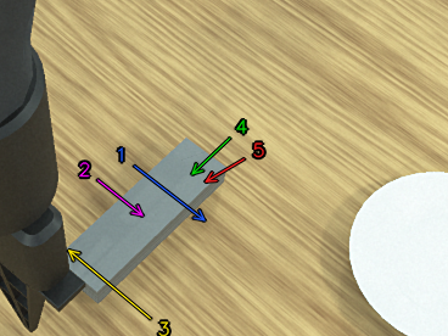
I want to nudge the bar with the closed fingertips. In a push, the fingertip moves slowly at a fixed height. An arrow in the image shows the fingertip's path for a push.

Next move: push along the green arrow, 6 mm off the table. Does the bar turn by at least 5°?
No
